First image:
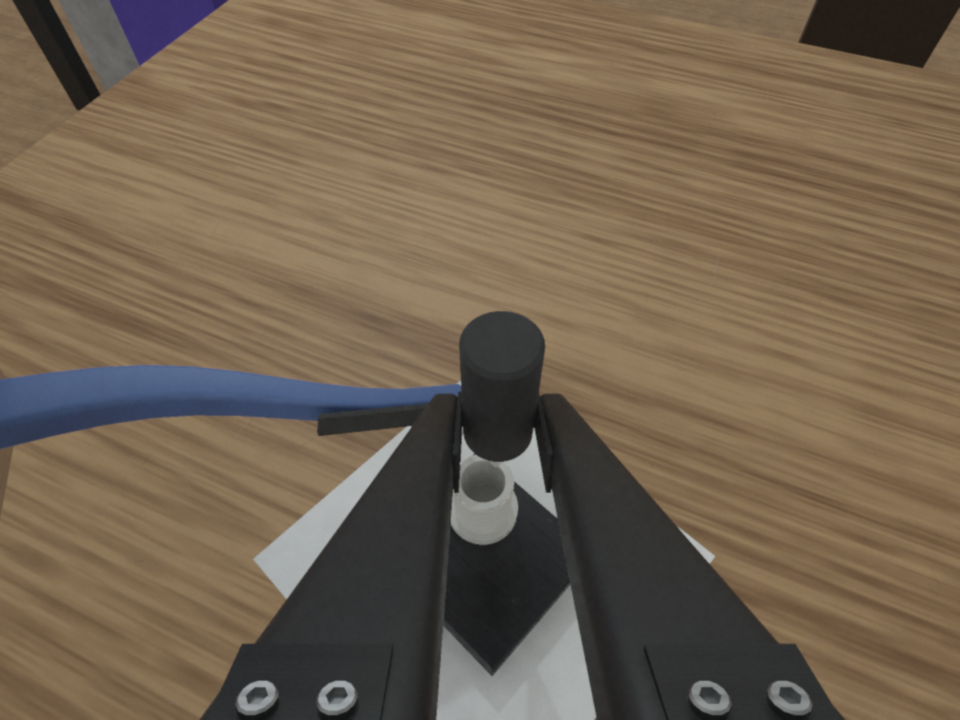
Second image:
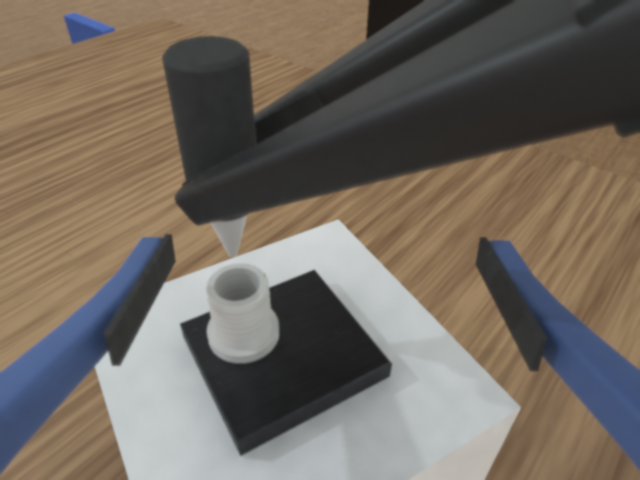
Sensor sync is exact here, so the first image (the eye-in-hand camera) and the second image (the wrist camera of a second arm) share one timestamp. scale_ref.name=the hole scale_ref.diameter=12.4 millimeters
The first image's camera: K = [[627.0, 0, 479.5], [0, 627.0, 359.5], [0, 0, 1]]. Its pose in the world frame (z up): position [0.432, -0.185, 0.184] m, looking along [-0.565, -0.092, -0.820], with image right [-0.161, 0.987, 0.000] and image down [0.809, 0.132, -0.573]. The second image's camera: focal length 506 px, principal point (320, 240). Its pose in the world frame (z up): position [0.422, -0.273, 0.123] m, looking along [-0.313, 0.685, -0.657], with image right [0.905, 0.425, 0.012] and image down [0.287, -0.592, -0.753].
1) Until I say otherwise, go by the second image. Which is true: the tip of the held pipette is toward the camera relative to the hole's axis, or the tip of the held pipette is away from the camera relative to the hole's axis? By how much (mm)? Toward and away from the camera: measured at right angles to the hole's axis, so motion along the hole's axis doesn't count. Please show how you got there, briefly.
The second image: tip at (232, 254), hole at (237, 283)
The first image: tip at (496, 462), hole at (483, 481)
Let g be the gap along the axis, d the offset away from the second image's camera, and s the offset to the right in the second image
s ≈ 0.0 mm
In the second image it looks 8.0 mm out along the axis: 0.7 g + 0.71 d = 8.0
In the first image it looks 3.5 mm across the axis (right is positive): 0.87 d + 0.49 s = 3.5
Solving: g = 7.3 mm, d = 4.0 mm
Answer: 4.0 mm away
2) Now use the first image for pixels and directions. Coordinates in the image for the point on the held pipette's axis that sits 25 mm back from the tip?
(498, 416)
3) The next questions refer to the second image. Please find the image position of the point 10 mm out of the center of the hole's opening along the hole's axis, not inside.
(233, 256)
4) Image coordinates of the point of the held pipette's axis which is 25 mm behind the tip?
(222, 175)
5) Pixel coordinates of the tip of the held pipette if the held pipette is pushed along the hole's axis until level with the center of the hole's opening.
(235, 273)
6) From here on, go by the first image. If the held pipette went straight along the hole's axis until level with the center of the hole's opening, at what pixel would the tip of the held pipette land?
(495, 474)
